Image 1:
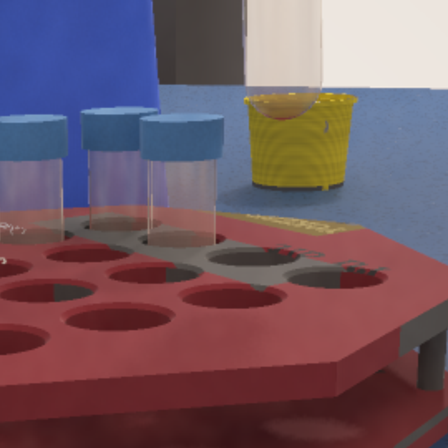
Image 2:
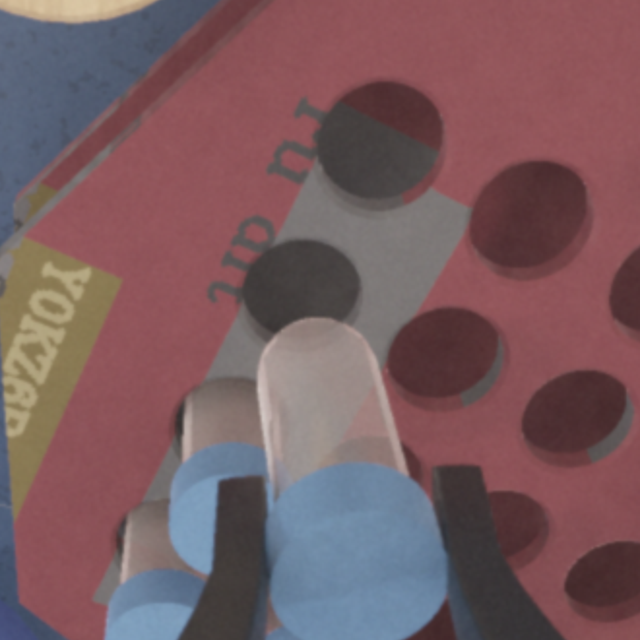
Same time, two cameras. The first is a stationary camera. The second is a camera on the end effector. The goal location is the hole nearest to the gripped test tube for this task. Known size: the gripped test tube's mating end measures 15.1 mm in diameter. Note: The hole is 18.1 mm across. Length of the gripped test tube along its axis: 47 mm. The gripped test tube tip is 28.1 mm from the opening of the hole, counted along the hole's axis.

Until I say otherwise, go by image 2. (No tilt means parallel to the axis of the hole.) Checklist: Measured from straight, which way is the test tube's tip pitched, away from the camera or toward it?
The tip is pitched 2° toward the camera.
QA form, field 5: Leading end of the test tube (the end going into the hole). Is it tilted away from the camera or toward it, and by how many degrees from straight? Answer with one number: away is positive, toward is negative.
-2°
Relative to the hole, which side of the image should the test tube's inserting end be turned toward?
Right
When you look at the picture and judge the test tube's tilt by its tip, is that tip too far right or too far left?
The tip is too far left.
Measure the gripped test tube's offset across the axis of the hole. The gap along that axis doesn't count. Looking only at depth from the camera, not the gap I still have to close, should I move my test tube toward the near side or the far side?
Toward the far side.
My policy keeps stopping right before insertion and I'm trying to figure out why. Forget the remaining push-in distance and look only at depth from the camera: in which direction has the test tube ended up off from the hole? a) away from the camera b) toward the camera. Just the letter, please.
b
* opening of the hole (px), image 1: [252, 256]
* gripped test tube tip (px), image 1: [284, 118]
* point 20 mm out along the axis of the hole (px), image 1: [254, 158]
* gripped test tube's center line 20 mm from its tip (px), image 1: [282, 13]
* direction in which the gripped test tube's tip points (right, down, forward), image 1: [0.08, 0.94, 0.33]
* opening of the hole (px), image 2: [302, 300]
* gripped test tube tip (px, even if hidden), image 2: [312, 350]
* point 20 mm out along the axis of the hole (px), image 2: [309, 364]
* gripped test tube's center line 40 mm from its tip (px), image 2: [351, 539]
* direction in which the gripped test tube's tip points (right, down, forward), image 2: [-0.10, -0.63, 0.77]
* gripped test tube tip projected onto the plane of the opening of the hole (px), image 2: [301, 260]
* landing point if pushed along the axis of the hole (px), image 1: [280, 258]
